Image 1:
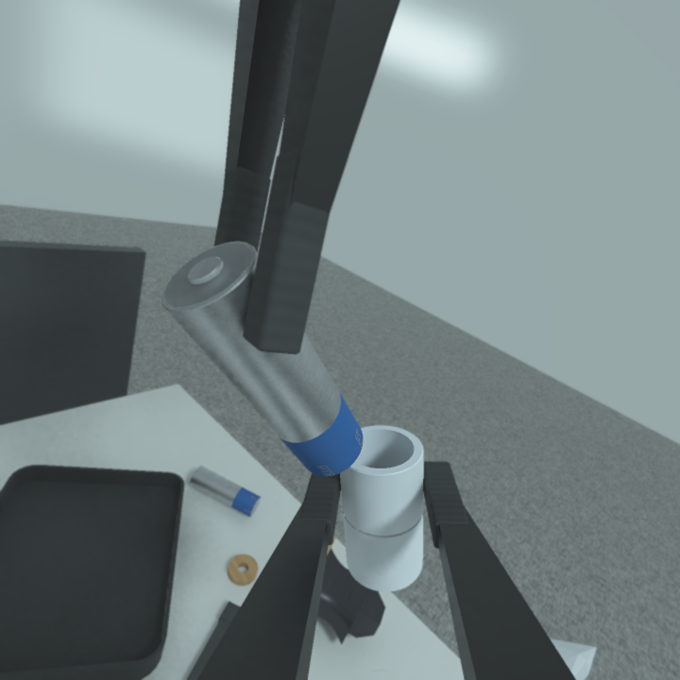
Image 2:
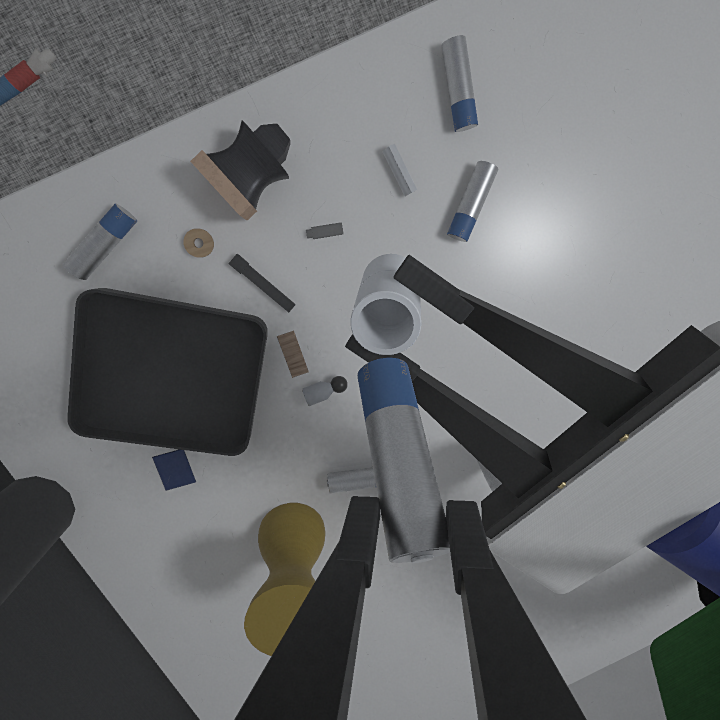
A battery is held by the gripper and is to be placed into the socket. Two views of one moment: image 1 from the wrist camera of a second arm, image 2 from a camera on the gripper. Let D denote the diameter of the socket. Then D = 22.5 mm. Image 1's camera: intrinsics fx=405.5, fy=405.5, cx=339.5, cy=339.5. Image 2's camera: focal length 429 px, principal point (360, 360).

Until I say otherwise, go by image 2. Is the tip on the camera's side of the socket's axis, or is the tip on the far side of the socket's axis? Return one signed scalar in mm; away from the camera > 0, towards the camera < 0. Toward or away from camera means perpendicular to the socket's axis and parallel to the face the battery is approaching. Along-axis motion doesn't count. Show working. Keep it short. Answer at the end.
Image 2: tip at (382, 371), socket at (385, 324)
Image 1: tip at (331, 444), socket at (380, 447)
Let g be the gap along the axis, d the offset away from image 2's camera, and s the offset to the right in image 2
s ≈ 1.1 mm
In image 2 it looks 18.9 mm out along the axis: 0.44 g + 0.9 d - 0.01 s = 18.9
In image 1 it looks 1.0 mm out along the axis: 0.82 g - 0.25 d - 0.51 s = 1.0
Solving: g = 7.2 mm, d = 17.5 mm
Answer: 17.5
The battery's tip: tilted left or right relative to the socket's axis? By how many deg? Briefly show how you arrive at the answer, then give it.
Tip at (382, 371)
50 mm back along its center line: (408, 493)
If it were straight, that would be at (372, 457)
The difference has a component of 42.7 px right
At about 3.08 px/mm, that's 42.7 / 3.08 = 13.9 mm
Its tail end leans asin(13.9 / 50) = 16° that way, so its tip points left
Answer: left, 16 deg
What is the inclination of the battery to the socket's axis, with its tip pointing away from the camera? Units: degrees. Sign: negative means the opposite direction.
-26
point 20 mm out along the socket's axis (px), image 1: (378, 394)
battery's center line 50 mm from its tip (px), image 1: (255, 339)
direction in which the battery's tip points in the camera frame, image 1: [0.34, 0.66, 0.67]
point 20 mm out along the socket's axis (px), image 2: (382, 349)
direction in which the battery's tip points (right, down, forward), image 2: [-0.15, -0.83, 0.54]
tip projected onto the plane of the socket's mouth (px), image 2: (383, 362)
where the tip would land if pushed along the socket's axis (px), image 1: (333, 464)
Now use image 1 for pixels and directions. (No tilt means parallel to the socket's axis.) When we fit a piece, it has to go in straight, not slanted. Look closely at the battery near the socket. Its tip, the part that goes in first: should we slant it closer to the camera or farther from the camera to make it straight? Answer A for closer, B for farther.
A
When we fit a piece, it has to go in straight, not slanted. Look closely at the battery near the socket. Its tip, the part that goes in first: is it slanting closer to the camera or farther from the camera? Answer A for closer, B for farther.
B
